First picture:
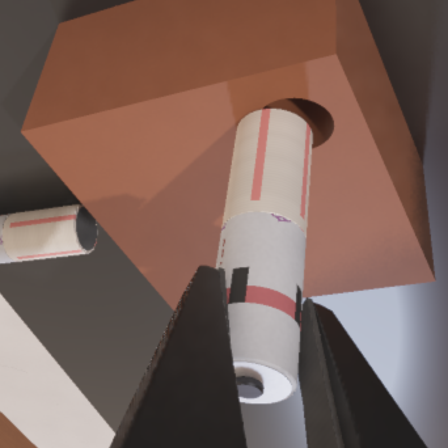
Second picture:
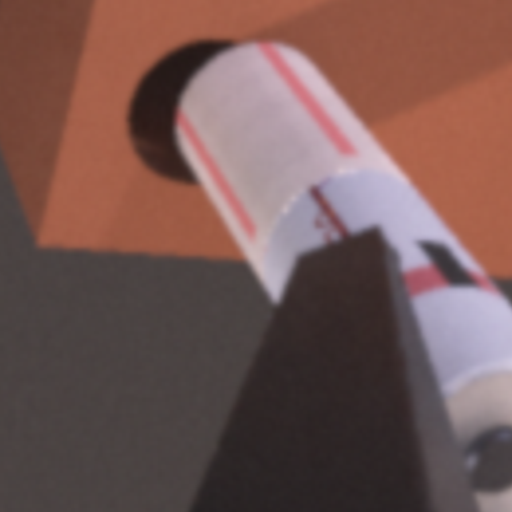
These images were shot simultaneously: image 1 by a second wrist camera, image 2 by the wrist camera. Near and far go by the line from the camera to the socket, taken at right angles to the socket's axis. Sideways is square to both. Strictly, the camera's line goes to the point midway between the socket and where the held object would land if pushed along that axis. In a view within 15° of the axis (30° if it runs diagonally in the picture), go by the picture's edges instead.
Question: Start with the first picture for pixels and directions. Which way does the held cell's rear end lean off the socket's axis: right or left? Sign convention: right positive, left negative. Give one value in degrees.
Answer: -2
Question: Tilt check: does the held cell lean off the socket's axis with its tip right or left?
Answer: Right
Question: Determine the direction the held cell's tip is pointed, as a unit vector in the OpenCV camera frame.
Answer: [0.16, -0.70, 0.69]
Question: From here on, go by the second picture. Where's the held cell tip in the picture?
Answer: (250, 111)
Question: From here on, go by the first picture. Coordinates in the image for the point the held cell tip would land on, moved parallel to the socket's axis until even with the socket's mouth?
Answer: (274, 132)
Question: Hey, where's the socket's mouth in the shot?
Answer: (294, 125)
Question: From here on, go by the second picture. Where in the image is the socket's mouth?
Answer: (204, 112)
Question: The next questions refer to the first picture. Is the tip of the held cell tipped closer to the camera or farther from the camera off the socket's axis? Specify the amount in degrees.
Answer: Farther, 1°
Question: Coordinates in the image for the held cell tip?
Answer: (274, 133)
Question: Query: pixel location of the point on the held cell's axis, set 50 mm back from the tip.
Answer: (247, 383)
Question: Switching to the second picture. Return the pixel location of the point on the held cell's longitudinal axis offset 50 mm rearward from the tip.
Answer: (493, 453)
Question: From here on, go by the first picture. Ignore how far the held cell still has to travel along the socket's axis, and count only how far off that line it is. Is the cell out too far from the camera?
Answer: Yes
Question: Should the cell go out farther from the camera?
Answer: No
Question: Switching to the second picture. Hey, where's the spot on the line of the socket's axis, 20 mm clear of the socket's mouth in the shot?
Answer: (274, 218)
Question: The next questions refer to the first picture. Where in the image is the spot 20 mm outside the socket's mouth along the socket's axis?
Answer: (291, 211)
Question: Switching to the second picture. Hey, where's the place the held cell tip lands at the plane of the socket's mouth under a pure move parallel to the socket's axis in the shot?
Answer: (249, 110)
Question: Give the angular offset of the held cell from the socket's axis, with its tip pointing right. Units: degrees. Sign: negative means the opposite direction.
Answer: 0
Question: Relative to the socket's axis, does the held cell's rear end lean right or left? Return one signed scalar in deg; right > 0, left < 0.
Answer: 0
